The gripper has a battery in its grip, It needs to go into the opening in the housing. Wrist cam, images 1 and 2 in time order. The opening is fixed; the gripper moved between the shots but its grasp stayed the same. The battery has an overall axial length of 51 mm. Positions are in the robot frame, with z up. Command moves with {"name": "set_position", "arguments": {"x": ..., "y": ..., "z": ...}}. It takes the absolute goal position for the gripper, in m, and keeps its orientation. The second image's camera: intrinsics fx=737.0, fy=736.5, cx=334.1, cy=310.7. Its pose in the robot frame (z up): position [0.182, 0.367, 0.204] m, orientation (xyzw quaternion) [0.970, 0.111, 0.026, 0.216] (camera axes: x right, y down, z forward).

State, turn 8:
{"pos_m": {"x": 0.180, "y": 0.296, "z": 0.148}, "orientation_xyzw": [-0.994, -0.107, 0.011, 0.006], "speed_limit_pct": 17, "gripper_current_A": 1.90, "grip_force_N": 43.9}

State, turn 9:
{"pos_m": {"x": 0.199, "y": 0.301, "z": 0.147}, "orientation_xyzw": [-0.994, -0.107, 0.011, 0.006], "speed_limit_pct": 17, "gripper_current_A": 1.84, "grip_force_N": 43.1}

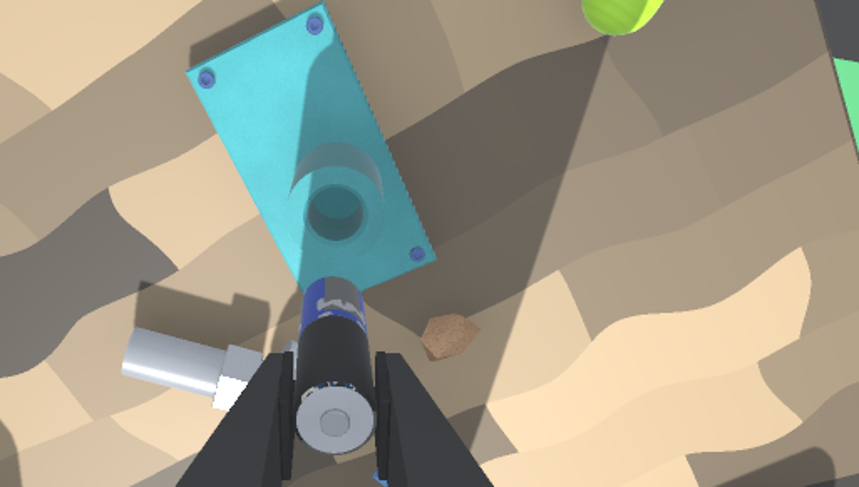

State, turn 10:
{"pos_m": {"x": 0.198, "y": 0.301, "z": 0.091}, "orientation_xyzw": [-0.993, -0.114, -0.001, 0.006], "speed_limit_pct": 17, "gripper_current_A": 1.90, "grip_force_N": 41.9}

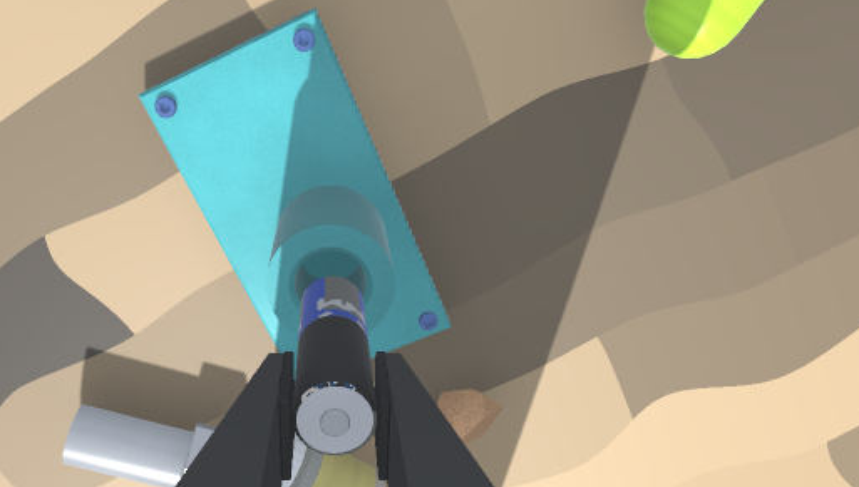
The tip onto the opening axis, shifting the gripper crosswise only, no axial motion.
{"name": "set_position", "arguments": {"x": 0.197, "y": 0.302, "z": 0.091}}
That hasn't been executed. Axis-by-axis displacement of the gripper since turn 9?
{"x": -0.001, "y": 0.000, "z": -0.056}
